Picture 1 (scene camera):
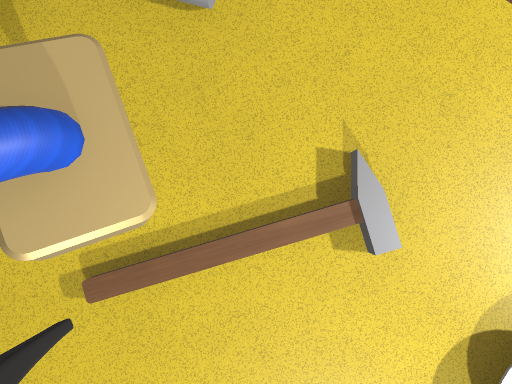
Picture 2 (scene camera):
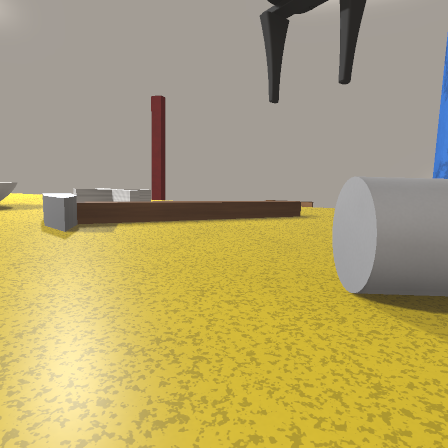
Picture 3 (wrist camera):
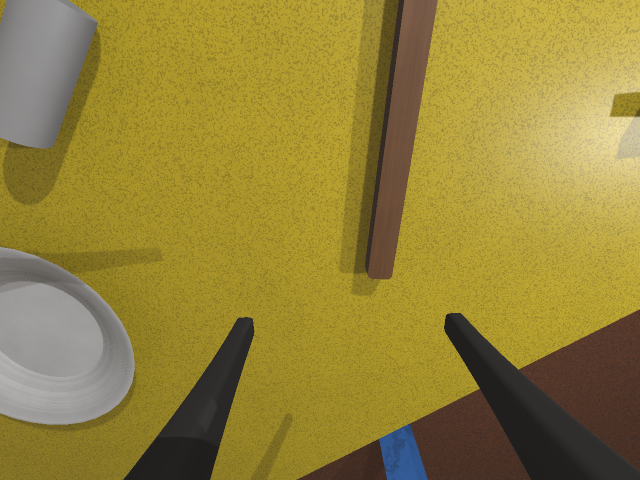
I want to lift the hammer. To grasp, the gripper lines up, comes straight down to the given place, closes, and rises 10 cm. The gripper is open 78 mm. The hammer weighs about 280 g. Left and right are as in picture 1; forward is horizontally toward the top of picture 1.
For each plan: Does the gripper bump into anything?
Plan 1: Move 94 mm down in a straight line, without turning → No.
